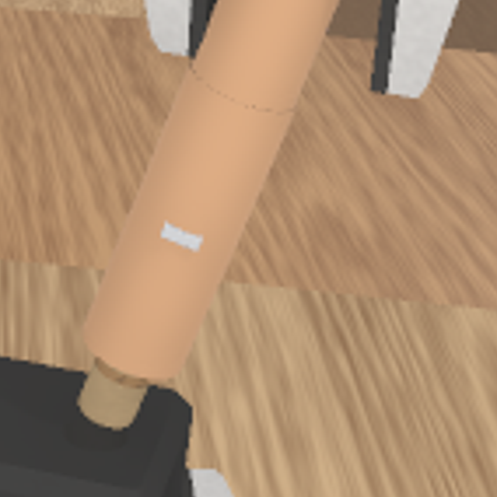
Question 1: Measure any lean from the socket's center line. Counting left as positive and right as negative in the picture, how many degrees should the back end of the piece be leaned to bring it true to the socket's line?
14°
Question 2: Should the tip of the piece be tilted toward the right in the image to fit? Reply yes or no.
yes
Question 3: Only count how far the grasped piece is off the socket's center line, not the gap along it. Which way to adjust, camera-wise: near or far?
Near.
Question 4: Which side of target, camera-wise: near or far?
Far.
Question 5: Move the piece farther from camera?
No
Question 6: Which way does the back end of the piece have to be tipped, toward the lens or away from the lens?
Away from the lens
